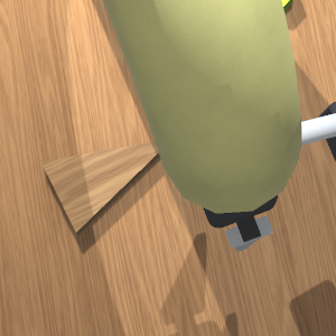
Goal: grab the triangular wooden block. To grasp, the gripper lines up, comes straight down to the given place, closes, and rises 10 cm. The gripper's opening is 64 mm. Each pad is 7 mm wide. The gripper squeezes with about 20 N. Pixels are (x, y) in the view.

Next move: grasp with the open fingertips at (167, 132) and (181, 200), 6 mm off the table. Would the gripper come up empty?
No
